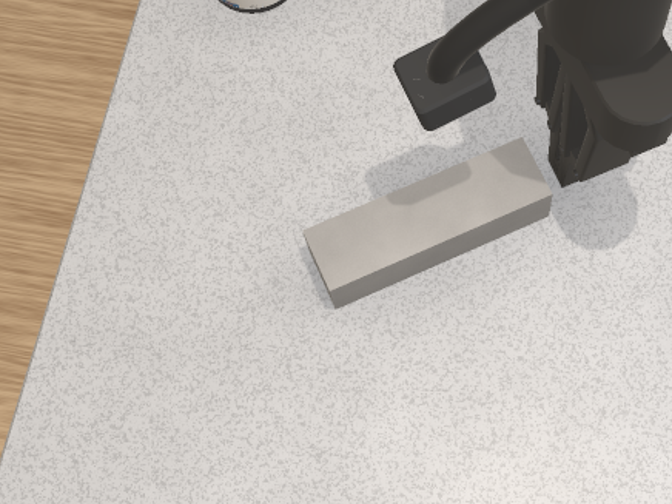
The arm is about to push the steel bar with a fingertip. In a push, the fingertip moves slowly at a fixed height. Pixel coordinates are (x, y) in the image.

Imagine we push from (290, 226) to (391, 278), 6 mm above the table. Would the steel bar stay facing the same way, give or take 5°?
No.
